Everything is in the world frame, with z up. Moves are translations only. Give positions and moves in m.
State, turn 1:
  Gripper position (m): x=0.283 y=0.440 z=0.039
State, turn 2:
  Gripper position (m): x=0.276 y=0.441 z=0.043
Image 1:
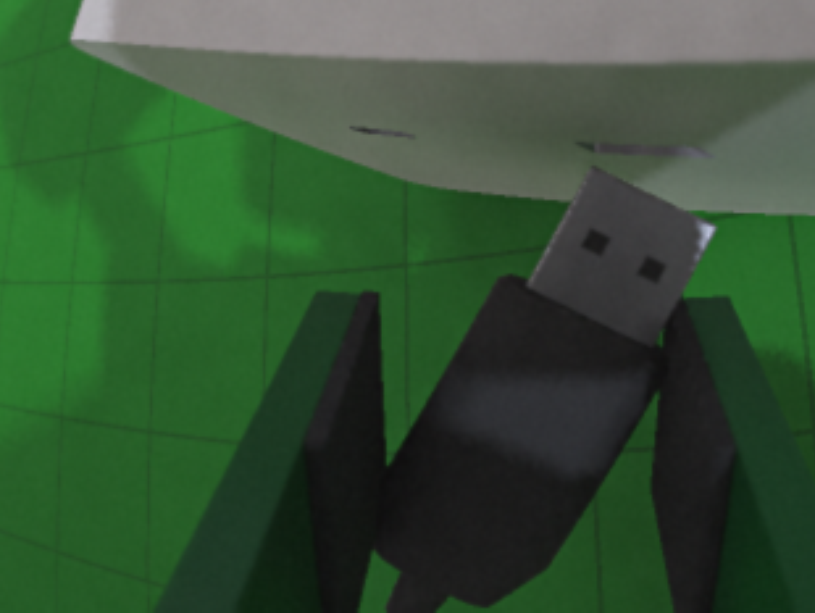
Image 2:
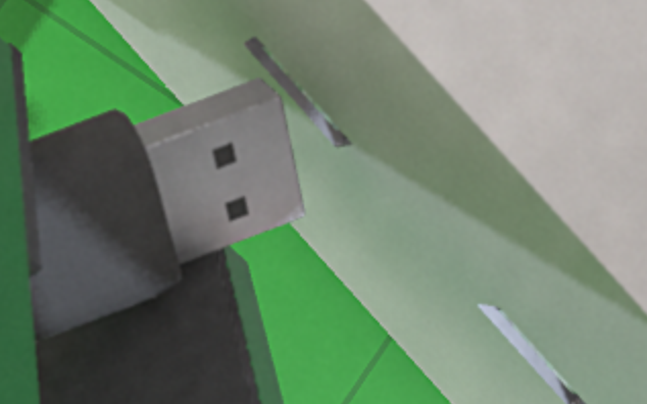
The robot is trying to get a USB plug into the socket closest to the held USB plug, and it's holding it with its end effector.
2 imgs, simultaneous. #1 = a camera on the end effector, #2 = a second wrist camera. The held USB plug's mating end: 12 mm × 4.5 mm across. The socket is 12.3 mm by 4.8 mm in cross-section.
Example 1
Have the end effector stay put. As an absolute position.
x=0.276 y=0.441 z=0.043
